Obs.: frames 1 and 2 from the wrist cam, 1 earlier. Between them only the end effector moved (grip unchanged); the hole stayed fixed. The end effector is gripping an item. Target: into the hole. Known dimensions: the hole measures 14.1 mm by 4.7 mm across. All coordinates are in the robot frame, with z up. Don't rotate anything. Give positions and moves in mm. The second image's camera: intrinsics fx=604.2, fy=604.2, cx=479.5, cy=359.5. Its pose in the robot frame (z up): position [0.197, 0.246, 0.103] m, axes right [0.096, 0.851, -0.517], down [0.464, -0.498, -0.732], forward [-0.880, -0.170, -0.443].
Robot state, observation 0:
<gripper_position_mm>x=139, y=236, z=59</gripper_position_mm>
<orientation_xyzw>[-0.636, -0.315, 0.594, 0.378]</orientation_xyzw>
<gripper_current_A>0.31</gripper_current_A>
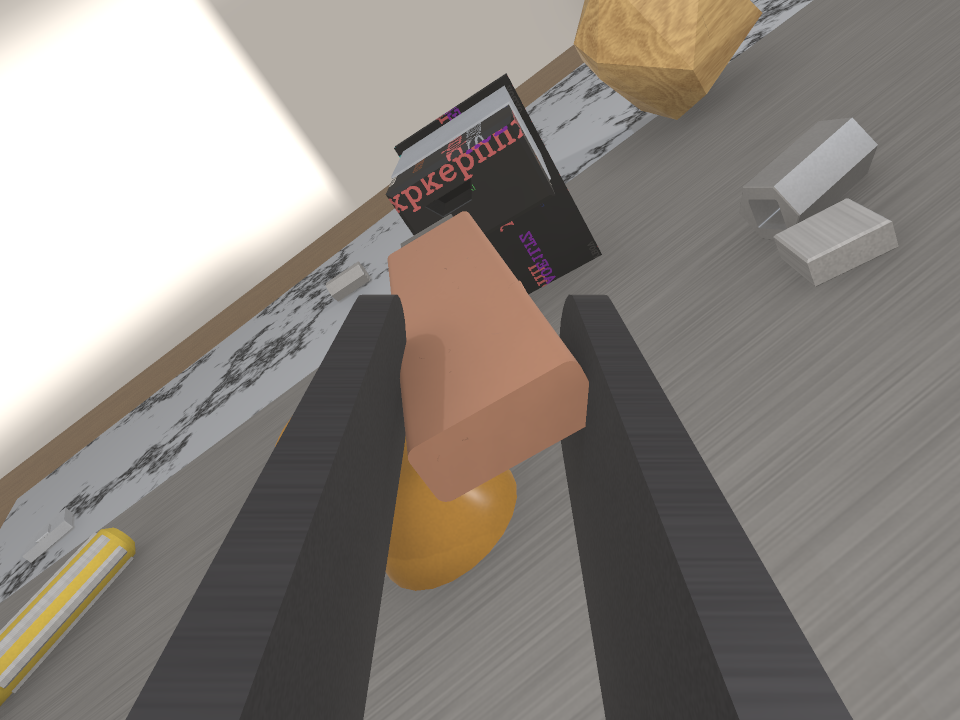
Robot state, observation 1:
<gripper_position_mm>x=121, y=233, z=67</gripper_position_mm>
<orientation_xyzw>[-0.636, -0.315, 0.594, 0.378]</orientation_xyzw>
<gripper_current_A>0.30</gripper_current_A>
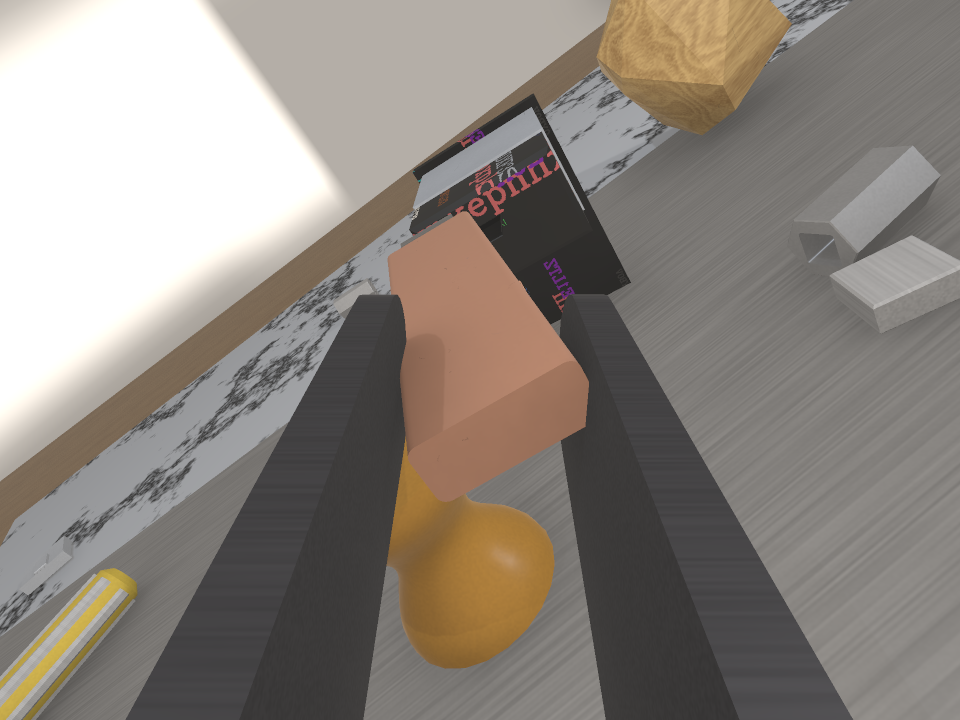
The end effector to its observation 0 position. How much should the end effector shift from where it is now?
x=18, y=3, z=-8
